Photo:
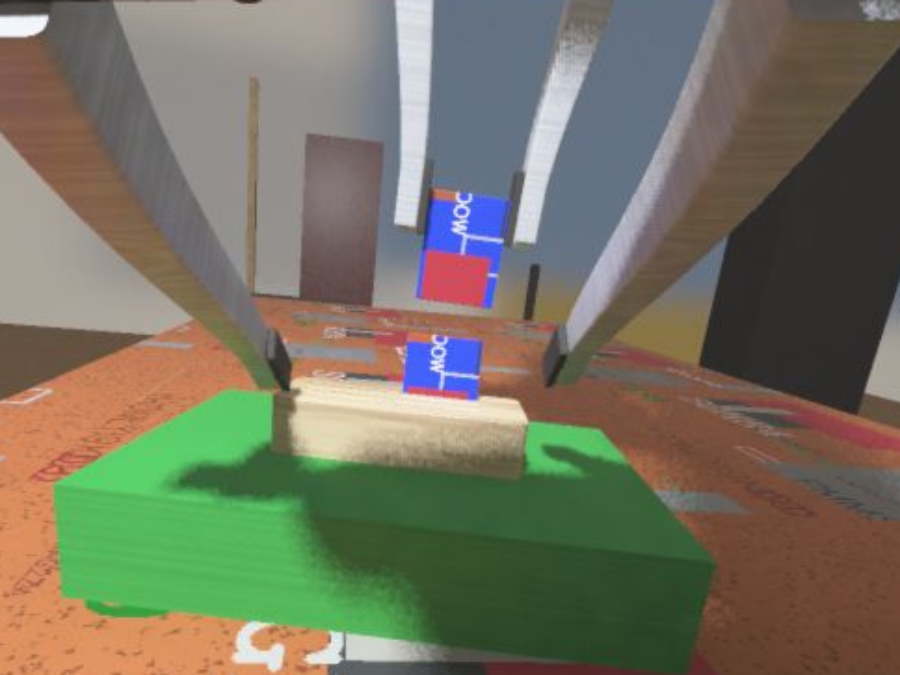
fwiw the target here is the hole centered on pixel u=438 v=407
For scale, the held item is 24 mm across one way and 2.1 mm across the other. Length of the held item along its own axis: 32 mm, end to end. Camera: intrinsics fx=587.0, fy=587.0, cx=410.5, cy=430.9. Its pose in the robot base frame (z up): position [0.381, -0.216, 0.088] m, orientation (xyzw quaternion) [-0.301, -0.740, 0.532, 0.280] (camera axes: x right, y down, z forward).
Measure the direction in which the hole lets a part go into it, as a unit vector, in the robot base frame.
[0.00, 0.00, -1.00]

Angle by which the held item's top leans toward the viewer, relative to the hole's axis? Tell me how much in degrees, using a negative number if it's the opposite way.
6

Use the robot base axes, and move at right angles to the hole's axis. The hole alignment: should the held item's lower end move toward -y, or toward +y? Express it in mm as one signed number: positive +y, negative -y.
10.1

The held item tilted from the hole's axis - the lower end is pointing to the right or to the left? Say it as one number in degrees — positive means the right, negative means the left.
-2

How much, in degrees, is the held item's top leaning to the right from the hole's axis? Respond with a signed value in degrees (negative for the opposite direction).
2

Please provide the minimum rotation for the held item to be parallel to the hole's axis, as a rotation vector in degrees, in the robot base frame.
[5, -3, 0]

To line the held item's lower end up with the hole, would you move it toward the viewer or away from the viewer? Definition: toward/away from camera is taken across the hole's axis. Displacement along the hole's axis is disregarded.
Toward

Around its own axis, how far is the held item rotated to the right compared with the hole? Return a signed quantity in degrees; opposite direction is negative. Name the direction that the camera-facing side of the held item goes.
2

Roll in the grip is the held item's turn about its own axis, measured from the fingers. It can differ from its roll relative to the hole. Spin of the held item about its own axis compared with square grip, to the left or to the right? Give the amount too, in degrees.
0°
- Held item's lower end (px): [453, 303]
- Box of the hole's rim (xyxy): [396, 401, 479, 412]
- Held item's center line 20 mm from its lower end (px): [463, 237]
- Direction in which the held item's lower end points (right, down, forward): [-0.13, 0.92, 0.37]
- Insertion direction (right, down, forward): [-0.09, 0.96, 0.28]
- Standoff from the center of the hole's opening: 29.7 mm
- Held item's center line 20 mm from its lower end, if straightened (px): [460, 236]
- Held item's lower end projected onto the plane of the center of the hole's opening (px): [443, 394]
